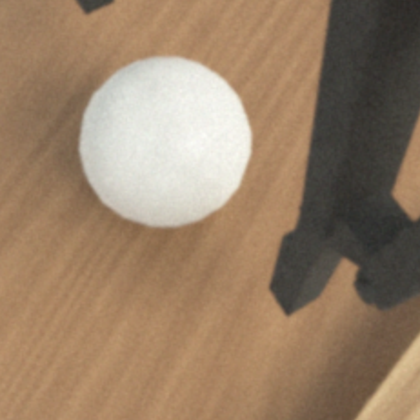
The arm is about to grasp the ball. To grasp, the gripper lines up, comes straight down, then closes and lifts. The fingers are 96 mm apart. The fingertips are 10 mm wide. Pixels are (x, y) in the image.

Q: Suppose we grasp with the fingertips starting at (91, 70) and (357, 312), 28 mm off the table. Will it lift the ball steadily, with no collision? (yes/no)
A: yes
